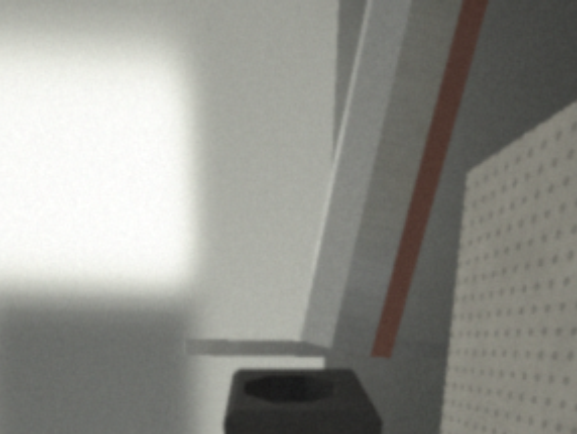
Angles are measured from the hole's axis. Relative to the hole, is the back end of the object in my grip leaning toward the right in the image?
Yes
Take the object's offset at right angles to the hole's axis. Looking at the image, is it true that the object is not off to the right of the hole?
No
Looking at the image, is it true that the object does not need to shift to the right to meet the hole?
Yes
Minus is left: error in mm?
12.2 mm
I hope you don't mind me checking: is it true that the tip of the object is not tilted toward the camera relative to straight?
No
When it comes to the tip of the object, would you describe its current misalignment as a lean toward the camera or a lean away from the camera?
Toward
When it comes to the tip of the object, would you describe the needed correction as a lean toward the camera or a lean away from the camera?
Away
